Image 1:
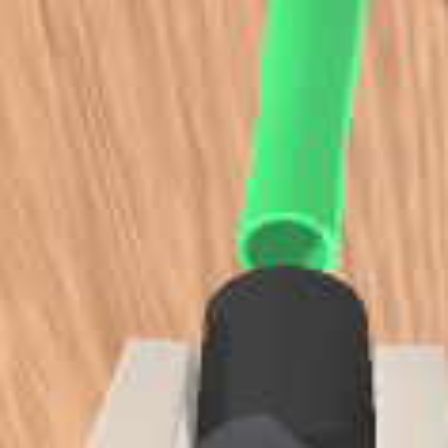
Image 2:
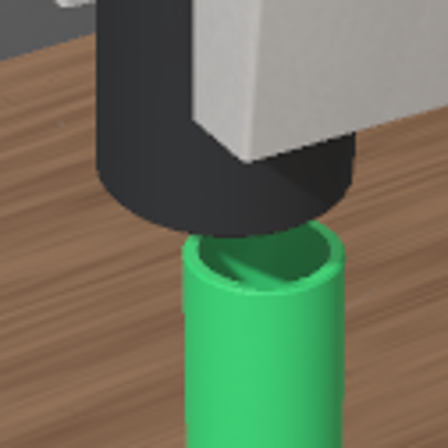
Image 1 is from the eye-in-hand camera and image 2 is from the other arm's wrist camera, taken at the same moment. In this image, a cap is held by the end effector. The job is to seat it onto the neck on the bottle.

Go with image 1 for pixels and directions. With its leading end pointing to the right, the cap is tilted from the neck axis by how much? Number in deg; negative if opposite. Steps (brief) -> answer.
Leading end at [285, 322]
10 mm back along its center line: [285, 386]
If it were straight, that would be at [279, 385]
The difference has a component of 6.9 px to the right
At about 9.1 px/mm, that's 6.9 / 9.1 = 0.8 mm
Its rear end leans asin(0.8 / 10) = 5° that way, so its leading end points to the left
Answer: -5
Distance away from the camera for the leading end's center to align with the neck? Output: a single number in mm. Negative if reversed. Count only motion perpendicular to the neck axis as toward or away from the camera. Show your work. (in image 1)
Image 1: leading end at [285, 322], neck at [287, 251]
Image 2: leading end at [224, 166], neck at [264, 249]
Let g be the gap along the axis, d the offset away from image 1's camera, and s the offset to the right in image 1
s ≈ 0.8 mm
In image 1 it looks 8.3 mm out along the axis: 0.68 g + 0.73 d = 8.3
In image 2 it looks 6.1 mm out along the axis: 0.86 g - 0.2 d - 0.48 s = 6.1
Solving: g = 8.4 mm, d = 3.6 mm
Answer: -3.6
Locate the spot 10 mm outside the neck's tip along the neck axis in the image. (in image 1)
[280, 310]
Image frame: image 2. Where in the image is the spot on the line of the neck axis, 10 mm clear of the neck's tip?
[263, 134]
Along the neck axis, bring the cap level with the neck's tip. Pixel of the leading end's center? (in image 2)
[225, 263]
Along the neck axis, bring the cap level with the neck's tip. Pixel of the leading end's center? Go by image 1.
[291, 273]
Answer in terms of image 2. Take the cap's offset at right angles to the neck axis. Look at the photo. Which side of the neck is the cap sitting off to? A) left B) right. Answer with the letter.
A
